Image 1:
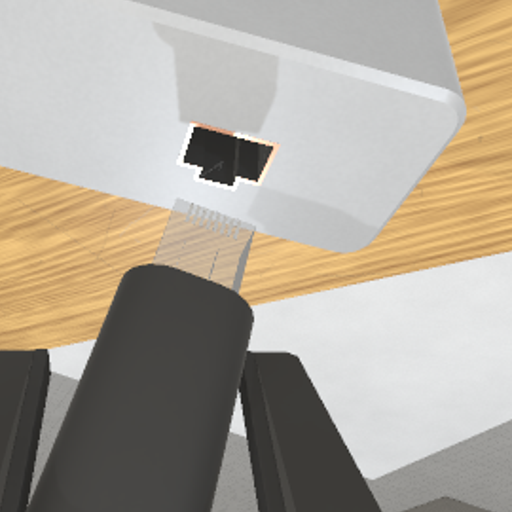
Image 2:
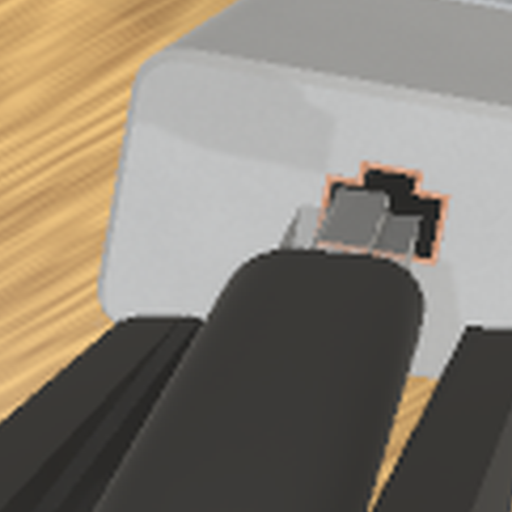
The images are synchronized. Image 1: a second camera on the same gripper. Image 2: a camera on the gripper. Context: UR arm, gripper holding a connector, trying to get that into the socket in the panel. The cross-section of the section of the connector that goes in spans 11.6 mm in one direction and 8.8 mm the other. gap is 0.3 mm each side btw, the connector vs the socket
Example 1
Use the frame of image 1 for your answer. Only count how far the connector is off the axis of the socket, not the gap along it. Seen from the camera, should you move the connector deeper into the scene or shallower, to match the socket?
Shallower

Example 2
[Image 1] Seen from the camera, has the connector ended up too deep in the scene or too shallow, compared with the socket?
Too deep

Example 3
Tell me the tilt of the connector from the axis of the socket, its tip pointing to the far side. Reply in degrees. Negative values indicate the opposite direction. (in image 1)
2

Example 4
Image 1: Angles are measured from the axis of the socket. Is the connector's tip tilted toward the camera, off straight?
No.

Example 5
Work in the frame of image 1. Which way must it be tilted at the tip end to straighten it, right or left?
left

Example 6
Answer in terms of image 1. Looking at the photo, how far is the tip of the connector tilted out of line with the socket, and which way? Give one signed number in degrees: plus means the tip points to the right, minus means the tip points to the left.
8°

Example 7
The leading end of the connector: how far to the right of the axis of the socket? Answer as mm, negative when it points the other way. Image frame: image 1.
-1.4
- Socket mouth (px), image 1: [226, 154]
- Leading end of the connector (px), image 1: [209, 226]
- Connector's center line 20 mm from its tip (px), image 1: [175, 335]
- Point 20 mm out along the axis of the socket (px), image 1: [217, 253]
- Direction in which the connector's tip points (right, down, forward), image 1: [0.29, -0.75, 0.60]
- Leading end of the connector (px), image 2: [356, 239]
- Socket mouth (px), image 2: [382, 220]
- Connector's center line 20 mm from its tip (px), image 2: [311, 343]
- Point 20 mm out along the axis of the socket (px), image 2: [314, 308]
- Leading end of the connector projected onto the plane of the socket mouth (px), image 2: [393, 192]
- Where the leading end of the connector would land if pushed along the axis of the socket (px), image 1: [216, 170]

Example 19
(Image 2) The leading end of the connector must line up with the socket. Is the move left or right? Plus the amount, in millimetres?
1.4 mm left

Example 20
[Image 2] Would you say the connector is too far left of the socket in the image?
No
